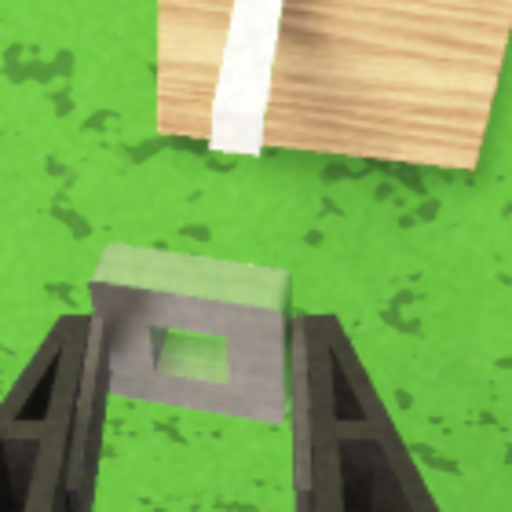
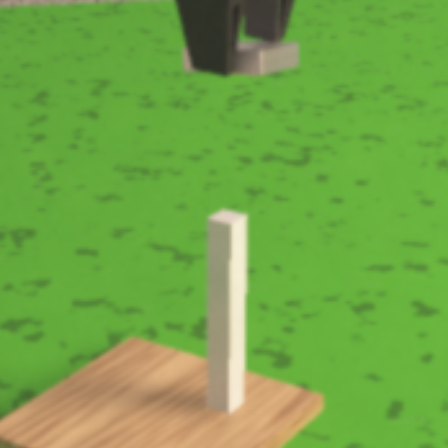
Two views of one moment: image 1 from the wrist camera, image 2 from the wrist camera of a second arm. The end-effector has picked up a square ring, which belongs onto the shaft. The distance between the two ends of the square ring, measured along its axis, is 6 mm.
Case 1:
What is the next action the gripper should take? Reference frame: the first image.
Tilt the square ring's tail end 6 degrees right and 6 degrees closer to the camera, pivoting on its leading end. Twist it 4 degrees clockwise, as seen from its tail end. Move the square ring 4 mm farther from the camera. Then guide it straight on.

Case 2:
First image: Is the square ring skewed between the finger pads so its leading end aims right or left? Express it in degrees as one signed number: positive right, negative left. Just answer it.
13

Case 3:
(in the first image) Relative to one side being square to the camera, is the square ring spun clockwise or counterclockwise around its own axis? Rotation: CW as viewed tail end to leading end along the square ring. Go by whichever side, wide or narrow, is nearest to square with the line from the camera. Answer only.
counterclockwise
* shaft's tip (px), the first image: (236, 132)
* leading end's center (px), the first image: (202, 315)
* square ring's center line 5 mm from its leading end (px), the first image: (191, 349)
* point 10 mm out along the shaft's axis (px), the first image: (228, 177)
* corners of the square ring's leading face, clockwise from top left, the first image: (103, 239), (293, 269), (292, 384), (122, 355)
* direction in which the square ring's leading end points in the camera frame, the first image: [0.22, -0.72, 0.66]
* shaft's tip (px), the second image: (227, 216)
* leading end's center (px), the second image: (241, 69)
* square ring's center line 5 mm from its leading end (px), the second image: (241, 48)
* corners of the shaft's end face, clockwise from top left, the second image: (207, 218), (223, 209), (246, 215), (231, 224)
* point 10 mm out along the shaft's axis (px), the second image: (227, 179)
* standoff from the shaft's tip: 40 mm
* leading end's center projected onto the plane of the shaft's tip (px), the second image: (239, 220)
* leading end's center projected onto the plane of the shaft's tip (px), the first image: (239, 111)
